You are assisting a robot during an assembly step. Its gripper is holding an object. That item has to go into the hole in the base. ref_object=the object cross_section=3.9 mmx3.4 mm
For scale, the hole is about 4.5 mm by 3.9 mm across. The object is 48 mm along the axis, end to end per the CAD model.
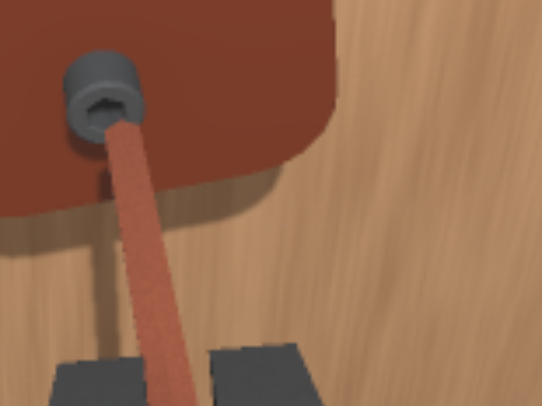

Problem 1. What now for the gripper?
Swing the object's tail end 3 degrees away from the camera, pivoting on its tip. Roll it 2 degrees counterclockwise, as seen from its tail end. Shift the object 1.2 mm left and 3.0 mm away from the camera. Then push it straight in.
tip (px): [122, 134]
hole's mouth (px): [106, 115]
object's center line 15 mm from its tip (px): [144, 251]
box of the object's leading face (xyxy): [104, 119, 140, 150]
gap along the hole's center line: 6.6 mm
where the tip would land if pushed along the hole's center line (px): [114, 90]
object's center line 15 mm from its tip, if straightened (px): [145, 258]
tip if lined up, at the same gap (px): [114, 160]
